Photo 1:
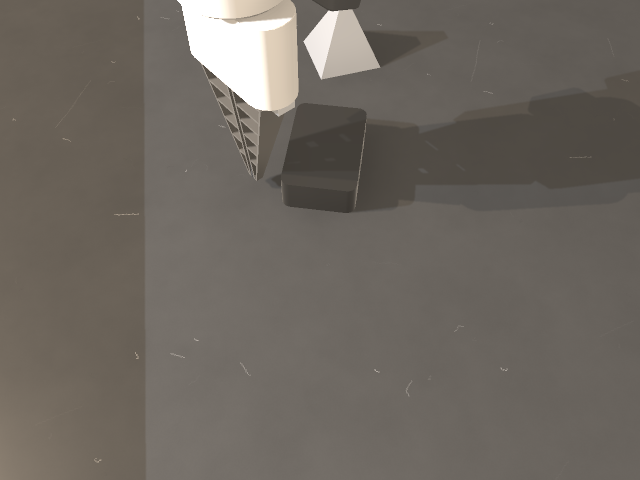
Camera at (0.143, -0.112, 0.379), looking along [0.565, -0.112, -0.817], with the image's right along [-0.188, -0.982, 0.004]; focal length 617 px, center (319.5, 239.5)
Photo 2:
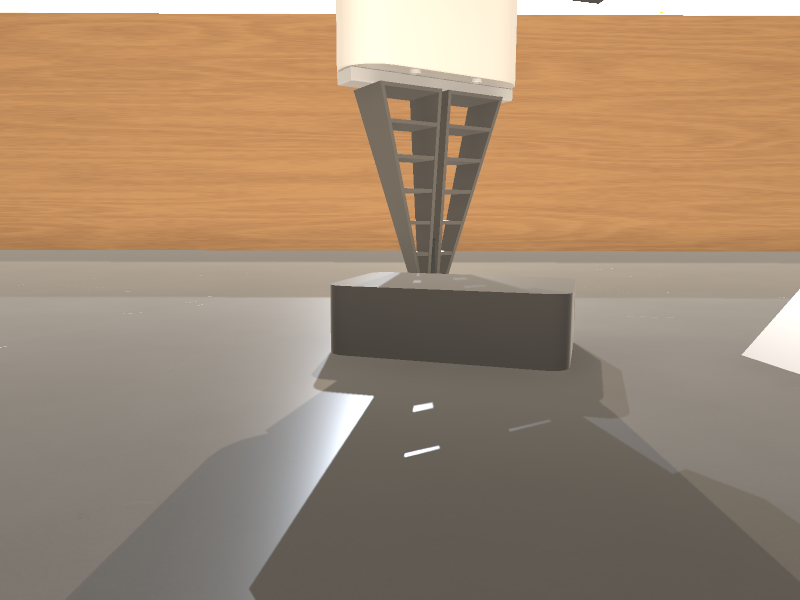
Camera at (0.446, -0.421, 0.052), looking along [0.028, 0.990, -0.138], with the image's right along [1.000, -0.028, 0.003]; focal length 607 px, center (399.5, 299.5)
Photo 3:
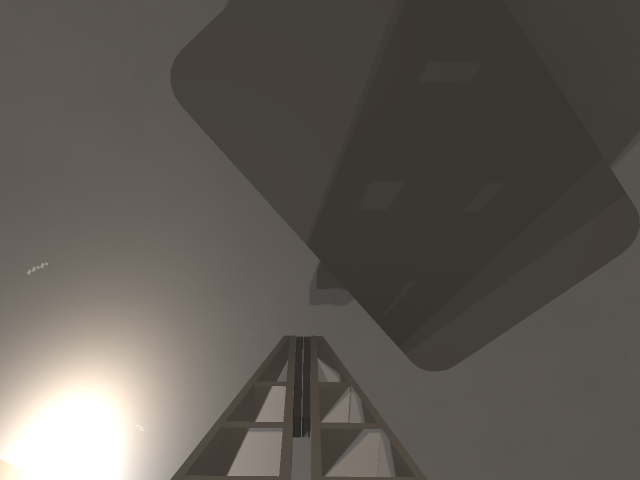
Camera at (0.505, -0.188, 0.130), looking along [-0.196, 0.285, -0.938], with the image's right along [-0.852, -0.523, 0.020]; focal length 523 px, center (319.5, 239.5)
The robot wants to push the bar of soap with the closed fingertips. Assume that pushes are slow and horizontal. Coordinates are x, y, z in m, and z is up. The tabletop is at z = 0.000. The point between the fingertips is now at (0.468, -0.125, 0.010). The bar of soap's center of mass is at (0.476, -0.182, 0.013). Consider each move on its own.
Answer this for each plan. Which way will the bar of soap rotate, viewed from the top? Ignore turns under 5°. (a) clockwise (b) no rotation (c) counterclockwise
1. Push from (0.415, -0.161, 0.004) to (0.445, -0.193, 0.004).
c
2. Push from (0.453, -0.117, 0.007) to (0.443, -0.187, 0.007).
c
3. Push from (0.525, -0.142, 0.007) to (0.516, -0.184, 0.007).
a
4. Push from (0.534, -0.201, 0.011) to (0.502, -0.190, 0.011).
b
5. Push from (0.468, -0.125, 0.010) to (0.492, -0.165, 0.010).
a
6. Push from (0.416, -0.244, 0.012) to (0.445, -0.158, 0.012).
a
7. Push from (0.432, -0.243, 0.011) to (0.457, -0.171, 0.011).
a
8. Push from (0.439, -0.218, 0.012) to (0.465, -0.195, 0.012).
b
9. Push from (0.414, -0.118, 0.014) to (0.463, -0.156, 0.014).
a
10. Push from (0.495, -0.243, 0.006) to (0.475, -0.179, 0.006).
c
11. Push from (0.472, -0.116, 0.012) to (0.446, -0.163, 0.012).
c
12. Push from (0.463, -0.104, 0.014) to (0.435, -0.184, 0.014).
c
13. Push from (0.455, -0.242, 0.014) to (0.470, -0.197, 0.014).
b
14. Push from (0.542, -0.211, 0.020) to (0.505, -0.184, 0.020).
c
